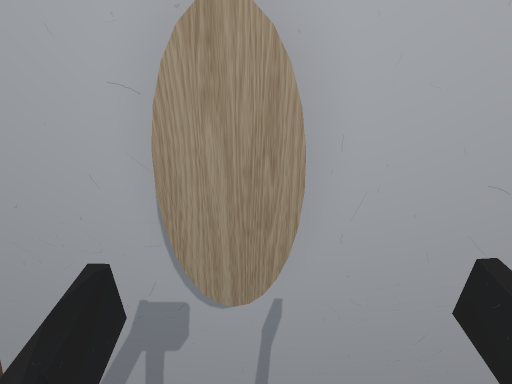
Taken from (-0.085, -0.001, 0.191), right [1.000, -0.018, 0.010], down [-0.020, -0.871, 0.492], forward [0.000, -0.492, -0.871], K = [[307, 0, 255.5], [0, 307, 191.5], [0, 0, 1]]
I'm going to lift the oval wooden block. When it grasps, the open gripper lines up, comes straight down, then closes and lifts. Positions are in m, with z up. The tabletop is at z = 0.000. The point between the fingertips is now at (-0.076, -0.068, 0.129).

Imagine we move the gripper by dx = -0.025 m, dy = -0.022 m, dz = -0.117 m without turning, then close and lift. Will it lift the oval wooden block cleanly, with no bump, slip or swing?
Yes

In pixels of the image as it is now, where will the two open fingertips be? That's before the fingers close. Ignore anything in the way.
(156, 177) and (306, 175)
